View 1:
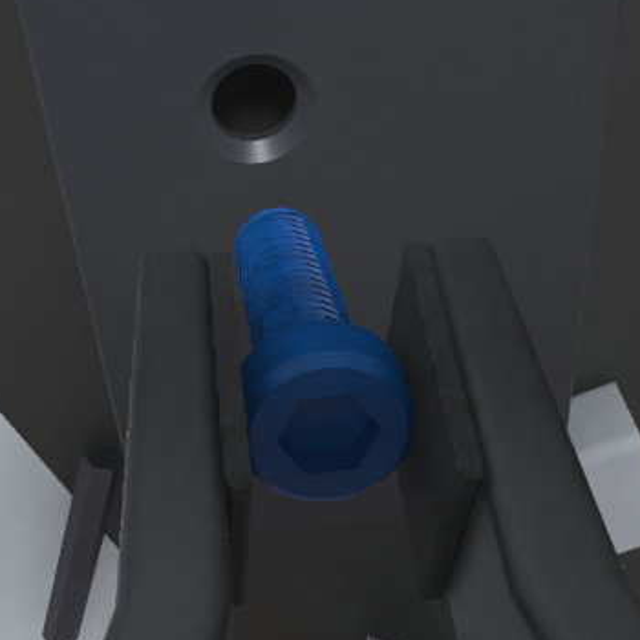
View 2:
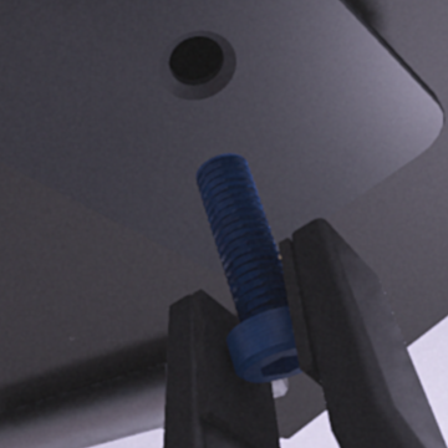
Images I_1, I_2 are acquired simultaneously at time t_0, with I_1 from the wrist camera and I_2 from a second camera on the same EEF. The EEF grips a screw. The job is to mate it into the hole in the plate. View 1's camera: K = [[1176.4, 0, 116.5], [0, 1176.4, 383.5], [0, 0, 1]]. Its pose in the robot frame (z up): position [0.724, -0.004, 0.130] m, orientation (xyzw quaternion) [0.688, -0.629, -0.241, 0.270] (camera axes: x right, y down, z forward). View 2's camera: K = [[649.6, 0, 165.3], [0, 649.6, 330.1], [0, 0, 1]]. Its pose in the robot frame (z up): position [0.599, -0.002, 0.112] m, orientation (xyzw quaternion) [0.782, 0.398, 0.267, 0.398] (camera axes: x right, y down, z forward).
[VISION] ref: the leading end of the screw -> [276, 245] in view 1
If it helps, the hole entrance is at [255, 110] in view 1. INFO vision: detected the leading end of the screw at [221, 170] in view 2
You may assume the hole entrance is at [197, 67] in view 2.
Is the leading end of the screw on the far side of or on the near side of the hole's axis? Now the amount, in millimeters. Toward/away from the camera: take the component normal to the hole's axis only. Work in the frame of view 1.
near side, 0.1 mm

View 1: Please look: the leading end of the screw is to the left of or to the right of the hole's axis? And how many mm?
left, 0.3 mm

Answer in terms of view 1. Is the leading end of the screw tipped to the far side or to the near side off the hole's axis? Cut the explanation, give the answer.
far side

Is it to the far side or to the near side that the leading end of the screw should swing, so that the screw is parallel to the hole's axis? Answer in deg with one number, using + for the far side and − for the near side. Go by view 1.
-11

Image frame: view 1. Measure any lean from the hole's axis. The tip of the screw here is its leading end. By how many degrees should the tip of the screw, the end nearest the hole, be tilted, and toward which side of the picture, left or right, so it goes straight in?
2° to the right

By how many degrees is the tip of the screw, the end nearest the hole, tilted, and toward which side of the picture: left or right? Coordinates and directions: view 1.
2° to the left
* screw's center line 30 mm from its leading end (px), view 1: [326, 427]
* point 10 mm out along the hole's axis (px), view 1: [264, 161]
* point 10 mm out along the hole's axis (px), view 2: [205, 106]
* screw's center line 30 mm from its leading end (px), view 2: [282, 358]
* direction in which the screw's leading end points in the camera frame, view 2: [-0.23, -0.89, 0.40]
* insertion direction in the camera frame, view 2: [-0.10, -0.84, 0.54]
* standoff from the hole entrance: 24.5 mm
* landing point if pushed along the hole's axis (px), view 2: [199, 66]
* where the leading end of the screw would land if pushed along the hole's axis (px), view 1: [252, 110]
